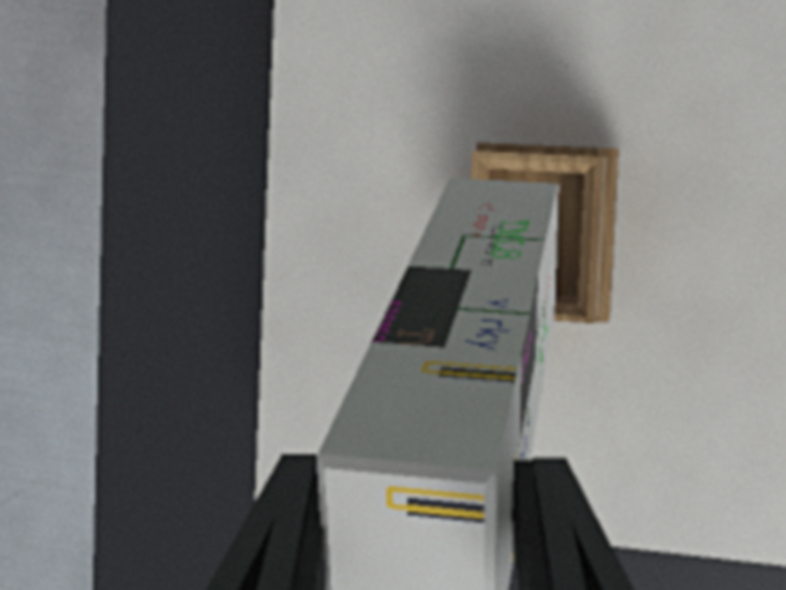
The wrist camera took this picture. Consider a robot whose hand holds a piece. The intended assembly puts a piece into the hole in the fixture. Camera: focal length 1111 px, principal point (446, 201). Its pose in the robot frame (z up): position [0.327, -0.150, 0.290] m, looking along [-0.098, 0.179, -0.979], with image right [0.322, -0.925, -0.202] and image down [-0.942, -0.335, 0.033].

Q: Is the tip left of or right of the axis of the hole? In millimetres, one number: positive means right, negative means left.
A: 0
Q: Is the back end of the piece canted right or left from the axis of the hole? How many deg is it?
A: 1.3 degrees right
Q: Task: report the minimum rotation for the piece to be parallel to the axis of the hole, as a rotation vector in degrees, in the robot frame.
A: [-8, 18, 0]
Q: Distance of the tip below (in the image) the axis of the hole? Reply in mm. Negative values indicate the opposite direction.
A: -1
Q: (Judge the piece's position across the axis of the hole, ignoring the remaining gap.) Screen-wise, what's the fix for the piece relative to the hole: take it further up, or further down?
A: Take it further down on the screen.
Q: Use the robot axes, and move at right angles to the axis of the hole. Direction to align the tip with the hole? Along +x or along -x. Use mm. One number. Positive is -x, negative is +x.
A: 1
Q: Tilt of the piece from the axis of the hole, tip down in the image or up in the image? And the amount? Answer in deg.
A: 19.4 degrees up
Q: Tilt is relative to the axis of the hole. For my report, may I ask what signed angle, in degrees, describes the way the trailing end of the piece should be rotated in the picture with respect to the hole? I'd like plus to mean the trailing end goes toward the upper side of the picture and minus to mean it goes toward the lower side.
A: +19.4°
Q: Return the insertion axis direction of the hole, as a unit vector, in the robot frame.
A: [0.00, 0.00, -1.00]
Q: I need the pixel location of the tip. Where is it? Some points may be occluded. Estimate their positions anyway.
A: (503, 248)
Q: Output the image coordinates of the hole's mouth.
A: (532, 236)
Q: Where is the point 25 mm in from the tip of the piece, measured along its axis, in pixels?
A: (481, 319)
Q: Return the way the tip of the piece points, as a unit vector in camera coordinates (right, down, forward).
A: [0.17, -0.36, 0.92]
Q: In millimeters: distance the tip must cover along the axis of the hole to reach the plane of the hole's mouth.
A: Unclear from nearly end-on: about 31 to 54 mm. A look from the side would settle it.
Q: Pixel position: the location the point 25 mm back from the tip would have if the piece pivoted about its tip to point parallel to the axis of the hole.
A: (476, 262)
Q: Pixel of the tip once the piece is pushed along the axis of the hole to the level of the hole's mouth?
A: (534, 233)
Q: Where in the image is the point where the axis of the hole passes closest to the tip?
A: (500, 253)
